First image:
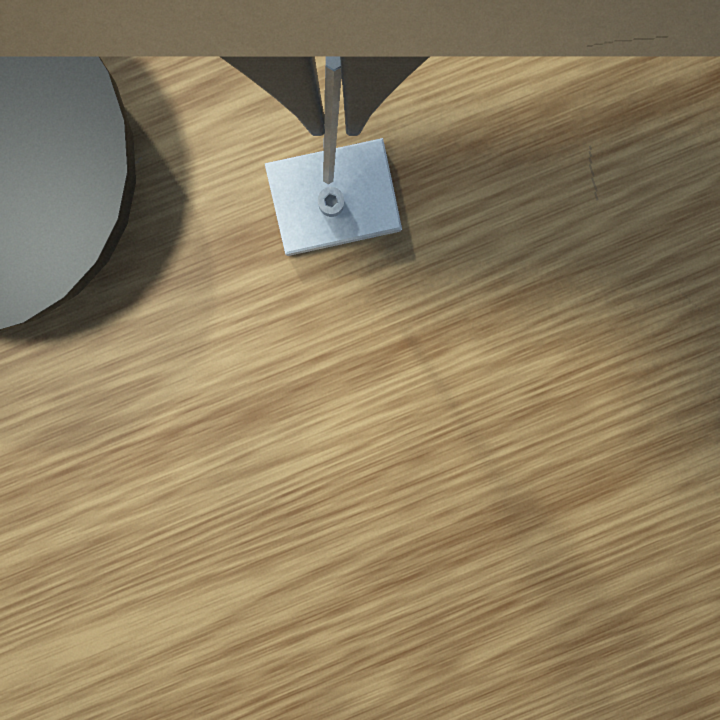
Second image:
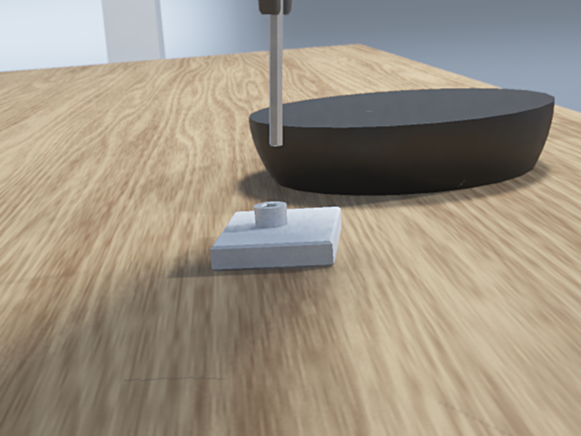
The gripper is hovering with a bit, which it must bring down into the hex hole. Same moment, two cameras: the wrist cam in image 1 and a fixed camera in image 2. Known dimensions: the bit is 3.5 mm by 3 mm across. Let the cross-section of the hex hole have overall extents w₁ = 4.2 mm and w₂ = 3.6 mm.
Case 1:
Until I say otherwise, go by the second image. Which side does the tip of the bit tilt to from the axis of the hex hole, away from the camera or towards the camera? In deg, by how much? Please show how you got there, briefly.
If it were straight, the bit would be seen about 82° from end-on
It's seen about 78° from end-on
Its upper end leans 82 - 78 = 4° towards the camera, so its tip points away from the camera
Answer: 4° away
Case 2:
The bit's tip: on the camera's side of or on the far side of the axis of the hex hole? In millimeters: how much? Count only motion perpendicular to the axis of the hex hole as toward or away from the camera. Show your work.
The second image: tip at (275, 144), hex hole at (270, 205)
The first image: tip at (328, 178), hex hole at (330, 200)
Let g be the gap along the axis, d the offset away from the second image's camera, and s the offset to the right in the second image
s ≈ 2.7 mm
In the second image it looks 15.3 mm out along the axis: 0.98 g + 0.2 d = 15.3
In the first image it looks -0.2 mm across the axis (right is positive): -0.97 d - 0.24 s = -0.2
Solving: g = 15.7 mm, d = -0.5 mm
Answer: 0.5 mm to the camera's side
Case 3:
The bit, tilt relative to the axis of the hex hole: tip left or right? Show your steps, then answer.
Tip at (275, 144)
30 mm back along its center line: (275, 26)
If it were straight, that would be at (266, 26)
The difference has a component of 9.0 px right
At about 4.01 px/mm, that's 9.0 / 4.01 = 2.2 mm
Its upper end leans asin(2.2 / 30) = 4° that way, so its tip points left
Answer: Left
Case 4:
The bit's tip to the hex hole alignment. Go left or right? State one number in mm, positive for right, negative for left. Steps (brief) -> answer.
Tip at (275, 144), hex hole at (270, 205)
Gap along the axis ≈ 15.7 mm
Pushed straight in, it lands at (280, 204)
Its miss has a component of 10.3 px right
Scale that way ≈ 3.84 px/mm
Offset = 10.3 / 3.84 = 2.7 mm
Answer: -2.7
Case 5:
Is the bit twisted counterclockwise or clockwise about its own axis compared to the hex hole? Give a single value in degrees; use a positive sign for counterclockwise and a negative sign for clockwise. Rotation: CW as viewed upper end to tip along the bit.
-12
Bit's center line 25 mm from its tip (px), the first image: (330, 142)
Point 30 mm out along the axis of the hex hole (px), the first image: (328, 175)
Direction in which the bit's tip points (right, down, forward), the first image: [-0.08, 0.01, 1.00]
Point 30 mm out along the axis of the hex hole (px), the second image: (261, 89)
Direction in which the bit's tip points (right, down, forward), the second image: [-0.01, 0.96, 0.29]
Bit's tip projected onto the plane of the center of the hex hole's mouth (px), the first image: (329, 191)
